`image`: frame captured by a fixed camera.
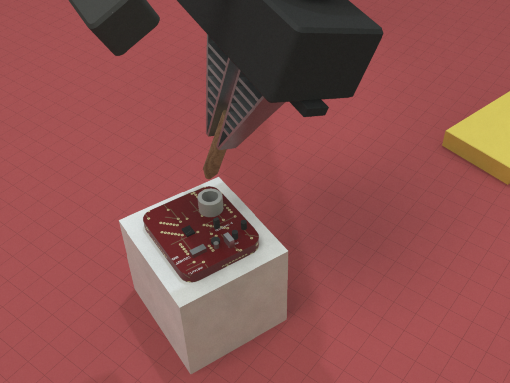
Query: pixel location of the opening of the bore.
(209,196)

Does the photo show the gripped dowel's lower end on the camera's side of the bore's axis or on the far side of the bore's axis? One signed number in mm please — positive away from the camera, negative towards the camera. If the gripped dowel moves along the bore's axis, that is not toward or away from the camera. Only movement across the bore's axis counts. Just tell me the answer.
0.0

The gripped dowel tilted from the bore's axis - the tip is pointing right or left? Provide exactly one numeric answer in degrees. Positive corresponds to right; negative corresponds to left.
-20

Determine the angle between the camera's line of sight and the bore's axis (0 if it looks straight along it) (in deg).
47

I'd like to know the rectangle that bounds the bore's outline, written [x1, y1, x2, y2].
[201, 190, 218, 202]

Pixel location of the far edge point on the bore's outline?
(209,190)

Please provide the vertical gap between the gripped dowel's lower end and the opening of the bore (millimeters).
17.7

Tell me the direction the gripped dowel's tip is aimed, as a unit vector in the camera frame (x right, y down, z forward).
[-0.31, 0.74, 0.60]

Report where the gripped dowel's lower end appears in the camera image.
(208,177)

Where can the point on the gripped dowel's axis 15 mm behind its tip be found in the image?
(214,159)
